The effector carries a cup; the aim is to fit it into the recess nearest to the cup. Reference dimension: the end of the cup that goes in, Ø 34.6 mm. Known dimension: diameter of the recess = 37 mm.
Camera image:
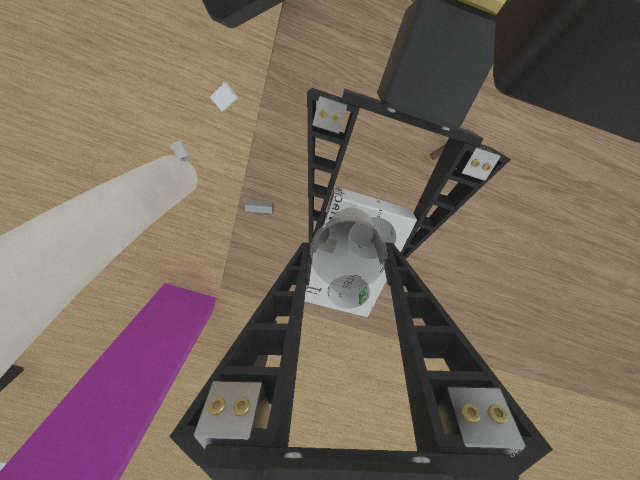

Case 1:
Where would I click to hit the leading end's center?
(351, 230)

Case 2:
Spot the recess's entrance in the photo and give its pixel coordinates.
(371, 238)

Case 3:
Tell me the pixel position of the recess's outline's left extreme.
(348, 241)

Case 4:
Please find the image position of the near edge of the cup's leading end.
(348, 208)

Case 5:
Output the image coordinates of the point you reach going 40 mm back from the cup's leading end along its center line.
(348, 250)

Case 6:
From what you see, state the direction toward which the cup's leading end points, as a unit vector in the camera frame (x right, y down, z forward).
[0.12, -0.34, 0.93]

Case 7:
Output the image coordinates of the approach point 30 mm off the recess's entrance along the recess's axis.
(376, 260)

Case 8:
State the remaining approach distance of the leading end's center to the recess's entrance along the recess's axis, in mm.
3.9 mm

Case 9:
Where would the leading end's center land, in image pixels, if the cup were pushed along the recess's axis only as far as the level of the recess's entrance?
(351, 228)

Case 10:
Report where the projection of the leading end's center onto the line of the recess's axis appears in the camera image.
(372, 241)

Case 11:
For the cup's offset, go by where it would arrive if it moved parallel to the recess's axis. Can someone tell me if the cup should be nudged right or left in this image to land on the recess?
It should be nudged right.

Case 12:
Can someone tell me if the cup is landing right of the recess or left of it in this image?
It's landing left of it.

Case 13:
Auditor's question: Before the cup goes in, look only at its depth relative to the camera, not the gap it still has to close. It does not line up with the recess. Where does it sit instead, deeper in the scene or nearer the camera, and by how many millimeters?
Nearer the camera, 11.4 mm

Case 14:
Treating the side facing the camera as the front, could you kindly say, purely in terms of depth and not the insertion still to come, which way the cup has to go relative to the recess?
Toward the back

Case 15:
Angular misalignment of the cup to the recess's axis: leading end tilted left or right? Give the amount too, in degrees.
Right, 3°

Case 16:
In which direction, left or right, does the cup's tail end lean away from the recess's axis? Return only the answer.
Left

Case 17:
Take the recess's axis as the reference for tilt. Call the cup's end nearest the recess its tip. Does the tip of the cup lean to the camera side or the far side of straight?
It leans to the far side, by 10°.

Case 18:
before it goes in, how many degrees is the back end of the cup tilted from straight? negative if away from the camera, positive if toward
+10°
